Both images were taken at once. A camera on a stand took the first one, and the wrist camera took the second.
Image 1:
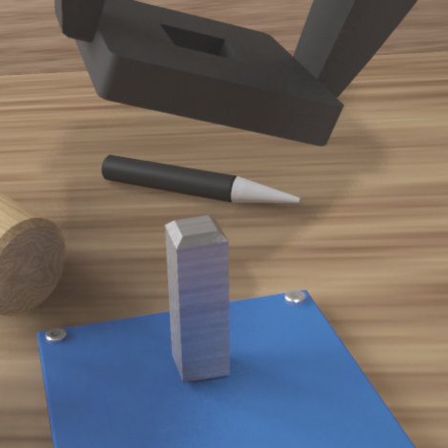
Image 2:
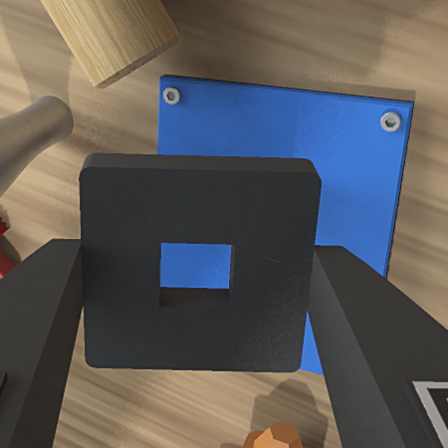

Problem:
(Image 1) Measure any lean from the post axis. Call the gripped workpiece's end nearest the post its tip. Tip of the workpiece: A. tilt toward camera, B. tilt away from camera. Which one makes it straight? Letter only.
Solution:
B

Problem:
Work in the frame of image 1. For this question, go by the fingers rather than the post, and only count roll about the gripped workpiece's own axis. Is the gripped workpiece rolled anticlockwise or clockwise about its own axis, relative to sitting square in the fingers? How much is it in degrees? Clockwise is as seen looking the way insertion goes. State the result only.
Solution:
0°

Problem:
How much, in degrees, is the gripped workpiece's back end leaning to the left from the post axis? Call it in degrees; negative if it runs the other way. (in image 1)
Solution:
-21

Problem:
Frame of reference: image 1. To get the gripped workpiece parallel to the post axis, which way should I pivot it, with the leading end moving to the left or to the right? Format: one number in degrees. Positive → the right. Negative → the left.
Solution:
+21

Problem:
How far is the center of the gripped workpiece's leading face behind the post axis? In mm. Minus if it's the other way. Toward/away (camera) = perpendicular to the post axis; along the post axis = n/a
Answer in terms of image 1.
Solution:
+5.9

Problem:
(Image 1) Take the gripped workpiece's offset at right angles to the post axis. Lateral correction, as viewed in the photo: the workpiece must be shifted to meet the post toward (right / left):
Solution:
Right

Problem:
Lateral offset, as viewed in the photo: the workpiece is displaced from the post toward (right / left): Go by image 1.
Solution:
Left
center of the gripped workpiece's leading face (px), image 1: (188, 81)
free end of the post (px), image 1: (195, 225)
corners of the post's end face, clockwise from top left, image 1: (174, 220), (208, 215), (217, 230), (182, 236)
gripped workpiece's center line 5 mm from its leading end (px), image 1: (195, 59)
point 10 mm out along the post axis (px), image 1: (194, 187)
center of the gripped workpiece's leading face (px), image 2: (195, 257)
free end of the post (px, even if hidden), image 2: (233, 228)
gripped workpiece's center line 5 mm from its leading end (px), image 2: (196, 267)
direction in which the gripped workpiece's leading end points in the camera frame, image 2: [0.01, -0.39, 0.92]
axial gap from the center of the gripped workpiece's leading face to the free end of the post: 33.6 mm
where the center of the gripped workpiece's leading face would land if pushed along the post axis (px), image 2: (237, 209)
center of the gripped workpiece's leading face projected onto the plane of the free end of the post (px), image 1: (192, 214)
